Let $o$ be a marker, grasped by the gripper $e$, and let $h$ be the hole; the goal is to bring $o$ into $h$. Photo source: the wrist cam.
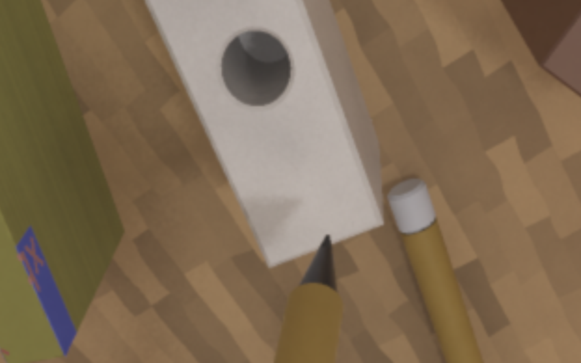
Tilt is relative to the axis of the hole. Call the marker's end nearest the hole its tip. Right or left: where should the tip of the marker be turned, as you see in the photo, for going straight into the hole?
left
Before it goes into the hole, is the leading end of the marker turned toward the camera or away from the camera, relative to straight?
toward
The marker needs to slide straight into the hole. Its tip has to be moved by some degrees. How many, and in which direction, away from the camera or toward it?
12 degrees, away from the camera.
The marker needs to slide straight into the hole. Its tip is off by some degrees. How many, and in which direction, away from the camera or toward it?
12 degrees, toward the camera.
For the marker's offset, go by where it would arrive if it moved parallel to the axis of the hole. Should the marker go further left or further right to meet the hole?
left
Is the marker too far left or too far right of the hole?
right
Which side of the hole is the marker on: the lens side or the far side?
the far side
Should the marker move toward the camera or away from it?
toward
